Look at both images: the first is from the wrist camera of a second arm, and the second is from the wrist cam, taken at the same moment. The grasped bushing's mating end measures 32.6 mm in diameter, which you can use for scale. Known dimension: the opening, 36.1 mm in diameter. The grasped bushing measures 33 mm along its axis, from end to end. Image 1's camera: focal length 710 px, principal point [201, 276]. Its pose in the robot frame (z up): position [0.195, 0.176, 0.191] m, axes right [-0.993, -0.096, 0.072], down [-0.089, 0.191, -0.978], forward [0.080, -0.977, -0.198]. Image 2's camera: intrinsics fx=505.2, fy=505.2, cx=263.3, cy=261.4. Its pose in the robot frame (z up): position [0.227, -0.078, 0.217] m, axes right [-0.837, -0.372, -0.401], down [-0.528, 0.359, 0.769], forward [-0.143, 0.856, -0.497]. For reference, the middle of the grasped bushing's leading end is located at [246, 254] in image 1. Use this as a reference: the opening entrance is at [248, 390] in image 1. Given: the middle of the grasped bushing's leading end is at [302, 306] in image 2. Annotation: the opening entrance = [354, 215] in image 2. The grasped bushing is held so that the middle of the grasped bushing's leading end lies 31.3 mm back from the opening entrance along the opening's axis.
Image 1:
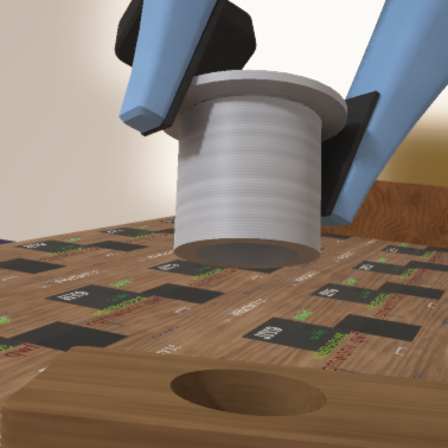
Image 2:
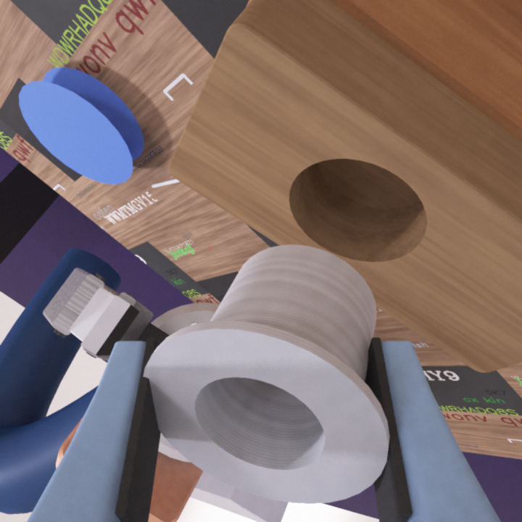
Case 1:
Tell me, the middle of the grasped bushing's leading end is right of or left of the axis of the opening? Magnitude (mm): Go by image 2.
3 mm left
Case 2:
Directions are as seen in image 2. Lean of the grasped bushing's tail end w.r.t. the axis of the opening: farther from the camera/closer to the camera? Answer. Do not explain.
Closer
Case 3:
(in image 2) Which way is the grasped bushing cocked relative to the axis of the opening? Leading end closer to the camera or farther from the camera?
Farther
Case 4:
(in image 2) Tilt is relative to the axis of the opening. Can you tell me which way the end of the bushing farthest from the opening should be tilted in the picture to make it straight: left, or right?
Left
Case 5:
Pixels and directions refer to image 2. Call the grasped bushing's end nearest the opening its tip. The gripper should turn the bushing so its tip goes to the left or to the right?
So the tip goes to the right.
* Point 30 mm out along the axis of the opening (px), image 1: [259, 260]
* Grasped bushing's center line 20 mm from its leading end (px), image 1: [248, 168]
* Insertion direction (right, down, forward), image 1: [-0.08, 0.99, 0.13]
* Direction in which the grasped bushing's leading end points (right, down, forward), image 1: [-0.04, 0.98, -0.17]
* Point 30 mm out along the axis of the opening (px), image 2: [318, 307]
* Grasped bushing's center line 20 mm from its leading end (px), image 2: [278, 370]
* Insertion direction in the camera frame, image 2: [0.37, -0.74, 0.56]
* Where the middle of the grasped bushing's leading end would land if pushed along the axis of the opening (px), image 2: [342, 210]
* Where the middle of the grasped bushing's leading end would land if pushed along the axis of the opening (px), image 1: [234, 390]
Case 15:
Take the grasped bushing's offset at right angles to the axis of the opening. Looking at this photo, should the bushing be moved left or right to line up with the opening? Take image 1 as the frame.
It should be moved right.
